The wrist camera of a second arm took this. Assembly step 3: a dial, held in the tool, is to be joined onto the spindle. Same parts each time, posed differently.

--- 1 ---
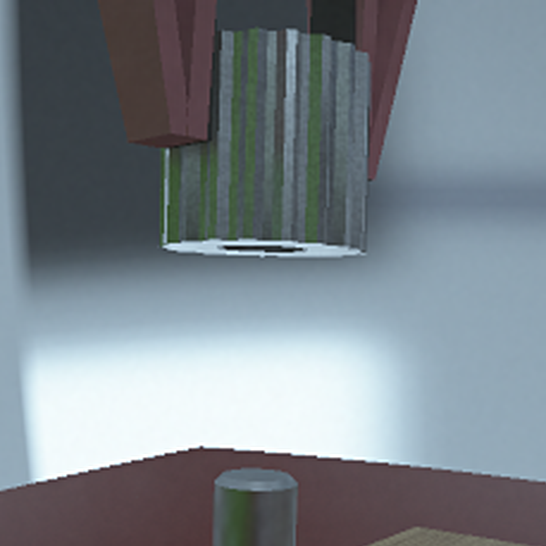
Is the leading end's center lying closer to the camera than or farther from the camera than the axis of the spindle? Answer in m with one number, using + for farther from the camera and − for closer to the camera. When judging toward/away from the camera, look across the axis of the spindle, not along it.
0.0000
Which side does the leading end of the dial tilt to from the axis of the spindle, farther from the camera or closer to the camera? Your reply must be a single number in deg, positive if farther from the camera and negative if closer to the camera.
0
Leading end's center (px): (262, 248)
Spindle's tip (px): (256, 474)
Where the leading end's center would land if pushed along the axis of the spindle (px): (256, 474)

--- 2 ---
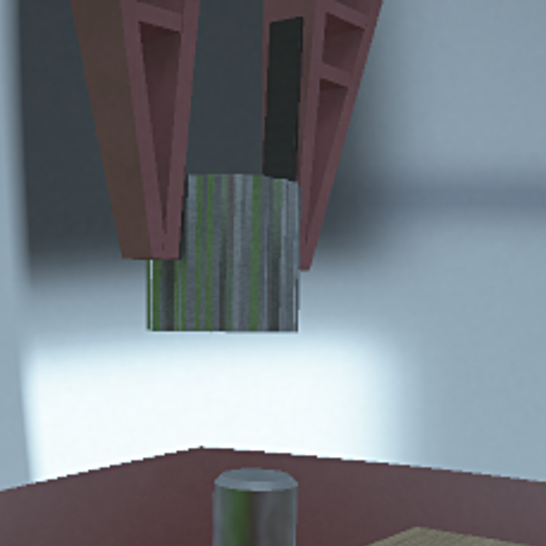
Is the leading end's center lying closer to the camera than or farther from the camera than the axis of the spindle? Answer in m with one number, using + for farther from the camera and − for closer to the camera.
0.0299
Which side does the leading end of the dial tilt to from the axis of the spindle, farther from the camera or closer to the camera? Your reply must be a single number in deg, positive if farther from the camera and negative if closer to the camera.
0
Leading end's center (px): (222, 330)
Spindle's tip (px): (256, 474)
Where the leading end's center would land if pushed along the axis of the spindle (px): (220, 433)
